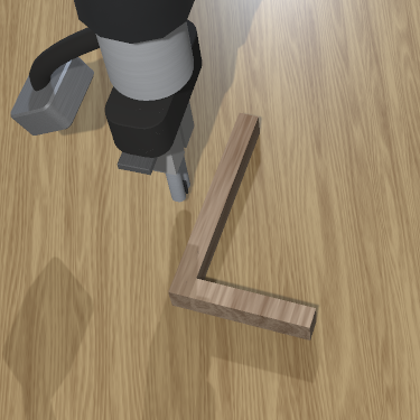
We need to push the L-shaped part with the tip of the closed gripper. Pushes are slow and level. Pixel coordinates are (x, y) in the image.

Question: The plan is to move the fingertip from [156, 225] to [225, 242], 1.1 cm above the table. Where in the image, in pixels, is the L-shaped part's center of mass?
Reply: [229, 242]

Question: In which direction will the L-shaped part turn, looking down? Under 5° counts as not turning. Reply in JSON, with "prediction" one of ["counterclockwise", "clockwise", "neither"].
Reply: {"prediction": "neither"}
